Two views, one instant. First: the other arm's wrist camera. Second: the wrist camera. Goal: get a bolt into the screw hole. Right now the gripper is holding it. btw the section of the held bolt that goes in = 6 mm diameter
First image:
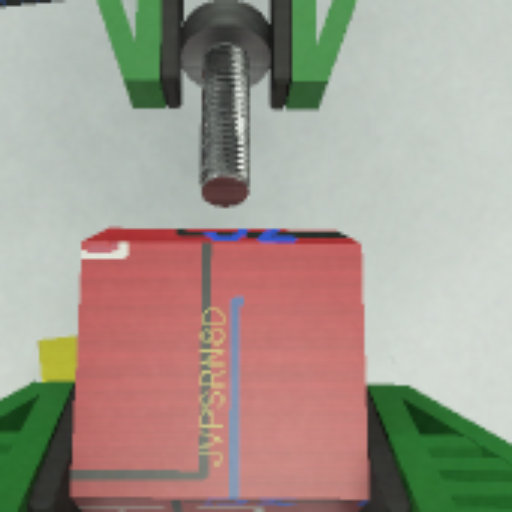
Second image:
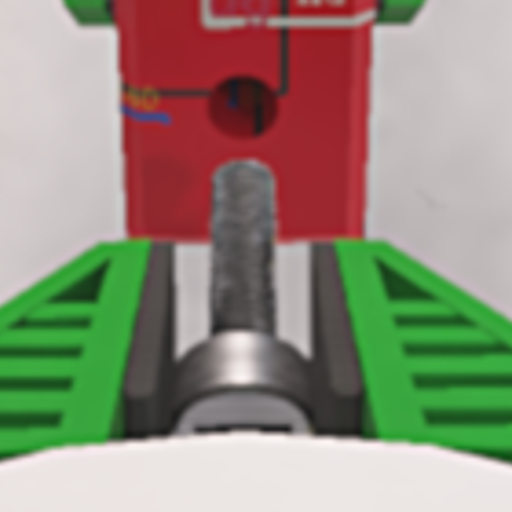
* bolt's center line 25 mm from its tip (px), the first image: [226, 43]
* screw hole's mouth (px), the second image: [242, 107]

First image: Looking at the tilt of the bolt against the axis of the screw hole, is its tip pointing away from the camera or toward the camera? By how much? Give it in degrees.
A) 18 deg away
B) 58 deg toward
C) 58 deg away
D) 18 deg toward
D

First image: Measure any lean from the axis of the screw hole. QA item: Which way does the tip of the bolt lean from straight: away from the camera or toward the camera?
The tip leans 18° toward the camera.
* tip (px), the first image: [224, 192]
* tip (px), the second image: [242, 180]
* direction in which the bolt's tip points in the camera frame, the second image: [-0.02, -0.69, 0.72]
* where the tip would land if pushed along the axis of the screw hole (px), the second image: [242, 120]
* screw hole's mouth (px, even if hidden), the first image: [223, 294]

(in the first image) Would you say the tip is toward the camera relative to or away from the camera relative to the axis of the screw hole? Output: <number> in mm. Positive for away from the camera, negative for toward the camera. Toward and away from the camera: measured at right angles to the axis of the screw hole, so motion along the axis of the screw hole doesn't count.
1.4
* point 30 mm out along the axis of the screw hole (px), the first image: [225, 53]
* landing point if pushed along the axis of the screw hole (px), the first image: [223, 297]
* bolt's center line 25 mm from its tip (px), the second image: [243, 406]
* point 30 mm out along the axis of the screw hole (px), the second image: [243, 266]

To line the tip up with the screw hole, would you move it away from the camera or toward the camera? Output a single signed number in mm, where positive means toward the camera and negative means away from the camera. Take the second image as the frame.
1.4

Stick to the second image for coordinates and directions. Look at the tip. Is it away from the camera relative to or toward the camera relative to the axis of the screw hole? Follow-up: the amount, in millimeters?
away, 1.4 mm
